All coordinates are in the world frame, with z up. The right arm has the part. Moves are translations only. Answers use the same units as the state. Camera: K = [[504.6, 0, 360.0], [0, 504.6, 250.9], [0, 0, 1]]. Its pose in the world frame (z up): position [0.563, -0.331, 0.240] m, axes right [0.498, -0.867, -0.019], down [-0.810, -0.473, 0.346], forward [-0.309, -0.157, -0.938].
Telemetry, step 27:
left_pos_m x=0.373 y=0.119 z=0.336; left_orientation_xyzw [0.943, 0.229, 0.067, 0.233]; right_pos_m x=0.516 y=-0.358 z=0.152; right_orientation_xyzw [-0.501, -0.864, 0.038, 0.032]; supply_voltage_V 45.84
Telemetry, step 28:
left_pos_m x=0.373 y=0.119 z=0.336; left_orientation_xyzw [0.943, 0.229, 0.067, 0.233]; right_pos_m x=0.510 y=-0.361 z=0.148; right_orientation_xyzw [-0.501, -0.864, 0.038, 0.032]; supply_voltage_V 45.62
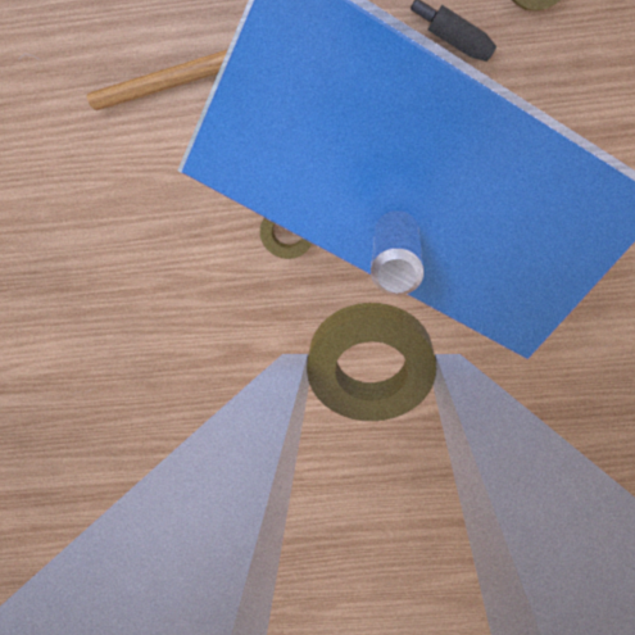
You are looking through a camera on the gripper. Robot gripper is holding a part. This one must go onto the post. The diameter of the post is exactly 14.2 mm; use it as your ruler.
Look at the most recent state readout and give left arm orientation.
[0.943, 0.229, 0.067, 0.233]

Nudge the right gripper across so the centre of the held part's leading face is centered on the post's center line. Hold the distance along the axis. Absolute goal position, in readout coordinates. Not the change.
x=0.516 y=-0.364 z=0.149

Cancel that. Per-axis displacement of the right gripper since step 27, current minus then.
x=-0.006 y=-0.003 z=-0.004

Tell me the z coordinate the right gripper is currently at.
0.148 m
